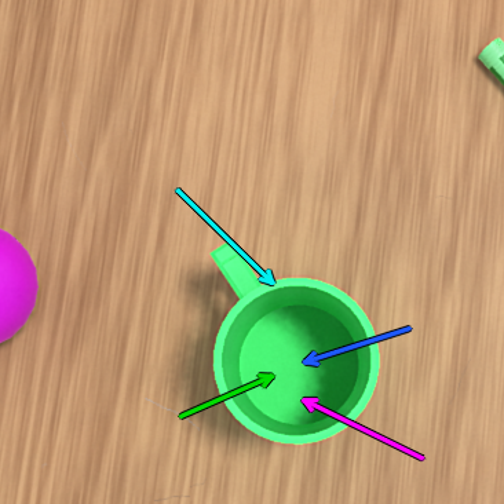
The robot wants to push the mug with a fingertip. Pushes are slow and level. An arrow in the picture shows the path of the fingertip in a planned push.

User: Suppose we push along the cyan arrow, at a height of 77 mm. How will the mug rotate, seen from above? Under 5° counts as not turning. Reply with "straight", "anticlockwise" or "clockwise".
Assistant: clockwise
